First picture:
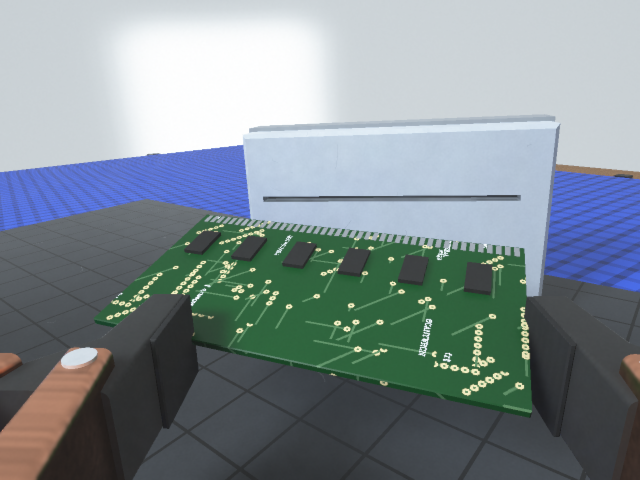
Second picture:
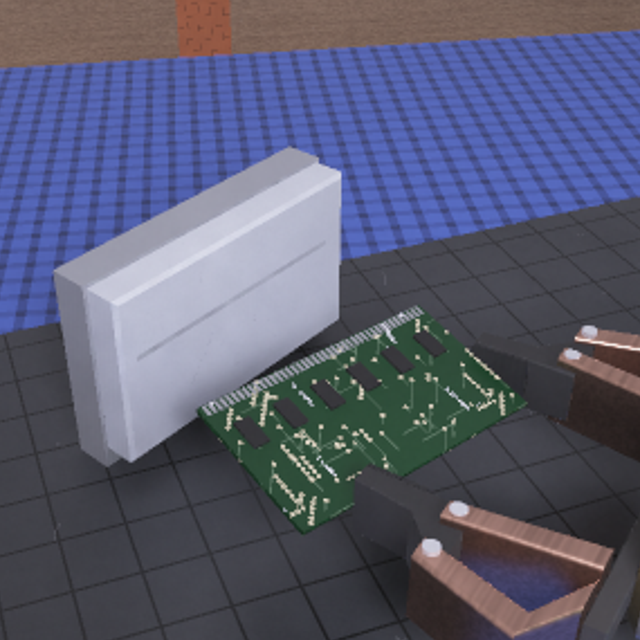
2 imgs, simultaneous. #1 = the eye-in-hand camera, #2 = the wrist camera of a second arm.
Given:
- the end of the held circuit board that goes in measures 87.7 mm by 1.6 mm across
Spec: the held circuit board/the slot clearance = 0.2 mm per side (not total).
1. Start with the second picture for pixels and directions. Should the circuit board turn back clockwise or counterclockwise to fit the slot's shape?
counterclockwise

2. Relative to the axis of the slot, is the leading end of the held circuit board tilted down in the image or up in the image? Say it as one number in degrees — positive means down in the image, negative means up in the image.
-16

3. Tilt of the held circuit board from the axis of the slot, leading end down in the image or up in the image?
up

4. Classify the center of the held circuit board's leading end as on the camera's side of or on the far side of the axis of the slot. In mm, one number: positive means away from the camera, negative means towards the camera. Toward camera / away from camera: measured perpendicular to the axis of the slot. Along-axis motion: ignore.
-5.2

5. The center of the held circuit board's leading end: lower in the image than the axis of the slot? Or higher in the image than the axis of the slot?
lower

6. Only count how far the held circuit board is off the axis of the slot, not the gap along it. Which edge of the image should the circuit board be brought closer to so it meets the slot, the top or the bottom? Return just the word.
top
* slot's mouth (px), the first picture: x=384, y=198
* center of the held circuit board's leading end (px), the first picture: x=347, y=231
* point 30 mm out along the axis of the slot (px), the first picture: x=377, y=222
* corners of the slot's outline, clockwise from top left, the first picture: x=267, y=196, x=515, y=195, x=514, y=201, x=267, y=201
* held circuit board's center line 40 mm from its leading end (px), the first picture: x=291, y=333
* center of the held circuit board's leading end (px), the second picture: x=314, y=354
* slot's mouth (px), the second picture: x=237, y=296
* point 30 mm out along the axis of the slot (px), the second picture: x=308, y=332
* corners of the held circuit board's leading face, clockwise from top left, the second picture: x=202, y=405, x=413, y=306, x=412, y=310, x=201, y=409
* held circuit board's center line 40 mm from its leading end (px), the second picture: x=405, y=446
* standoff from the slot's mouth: 38.5 mm
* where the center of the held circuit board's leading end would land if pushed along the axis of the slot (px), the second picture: x=222, y=306
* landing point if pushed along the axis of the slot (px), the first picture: x=363, y=199

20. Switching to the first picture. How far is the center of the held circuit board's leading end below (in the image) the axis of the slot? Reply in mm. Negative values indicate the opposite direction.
0.5
